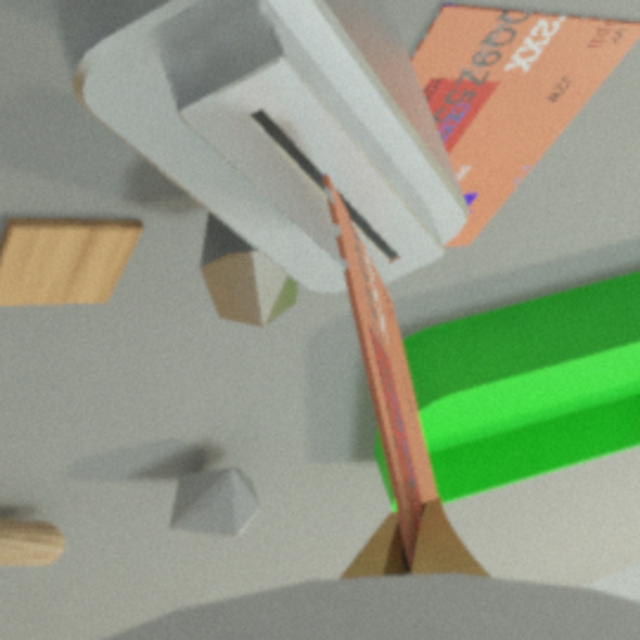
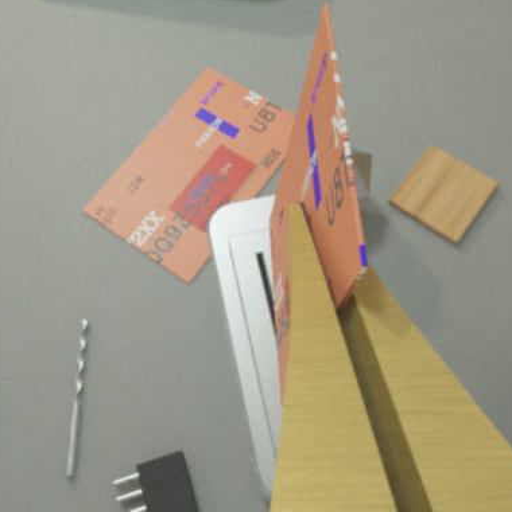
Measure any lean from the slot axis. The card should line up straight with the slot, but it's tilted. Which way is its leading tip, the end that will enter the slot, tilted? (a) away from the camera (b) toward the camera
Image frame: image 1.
b
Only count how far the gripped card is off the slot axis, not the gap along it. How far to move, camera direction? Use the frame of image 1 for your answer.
8.8 mm toward the camera.
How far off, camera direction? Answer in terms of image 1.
8.8 mm too far from the camera.
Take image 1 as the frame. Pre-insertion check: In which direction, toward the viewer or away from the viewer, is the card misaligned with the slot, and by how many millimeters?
Away from the viewer, 8.8 mm
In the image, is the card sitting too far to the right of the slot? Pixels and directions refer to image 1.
Yes
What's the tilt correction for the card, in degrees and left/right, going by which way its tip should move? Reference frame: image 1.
6.3° left
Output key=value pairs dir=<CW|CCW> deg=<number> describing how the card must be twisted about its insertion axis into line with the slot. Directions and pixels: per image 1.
dir=CCW deg=9.9
